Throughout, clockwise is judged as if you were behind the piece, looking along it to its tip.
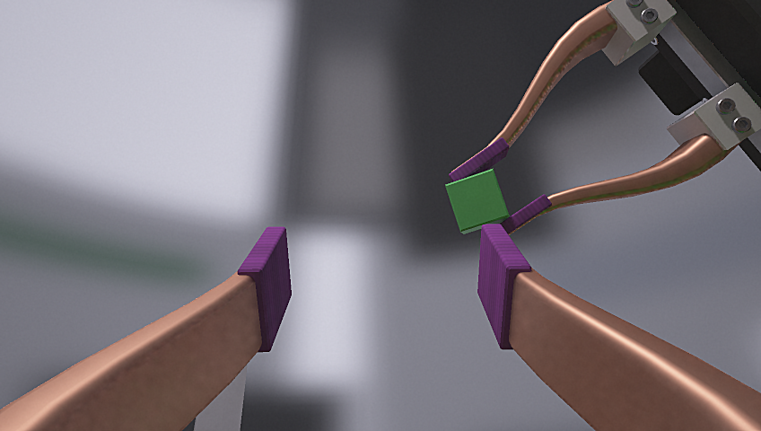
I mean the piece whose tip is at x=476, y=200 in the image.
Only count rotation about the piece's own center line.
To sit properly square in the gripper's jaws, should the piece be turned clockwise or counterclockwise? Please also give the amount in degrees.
16° clockwise

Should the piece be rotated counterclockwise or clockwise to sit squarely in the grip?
clockwise
